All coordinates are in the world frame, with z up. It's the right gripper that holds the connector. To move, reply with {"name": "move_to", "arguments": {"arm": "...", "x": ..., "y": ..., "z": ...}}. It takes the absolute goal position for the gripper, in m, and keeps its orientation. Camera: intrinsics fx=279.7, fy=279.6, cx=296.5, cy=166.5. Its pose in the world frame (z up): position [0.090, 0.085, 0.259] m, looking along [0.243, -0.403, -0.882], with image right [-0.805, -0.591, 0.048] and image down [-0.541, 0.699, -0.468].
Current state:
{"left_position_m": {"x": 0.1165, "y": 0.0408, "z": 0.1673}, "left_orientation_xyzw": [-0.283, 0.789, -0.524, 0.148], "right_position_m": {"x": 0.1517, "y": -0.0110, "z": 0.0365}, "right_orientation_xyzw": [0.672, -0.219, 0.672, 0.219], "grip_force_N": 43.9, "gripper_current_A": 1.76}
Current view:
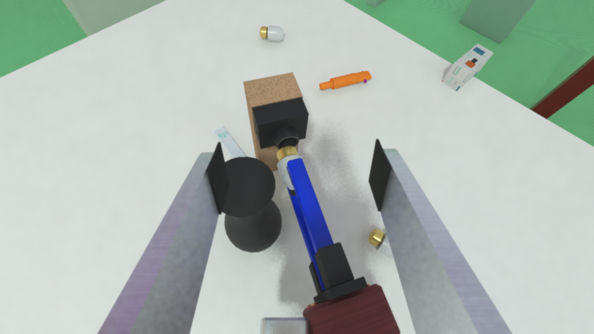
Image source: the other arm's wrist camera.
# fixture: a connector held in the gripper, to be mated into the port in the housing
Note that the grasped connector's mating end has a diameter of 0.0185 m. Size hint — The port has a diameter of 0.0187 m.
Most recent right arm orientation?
[0.672, -0.219, 0.672, 0.219]
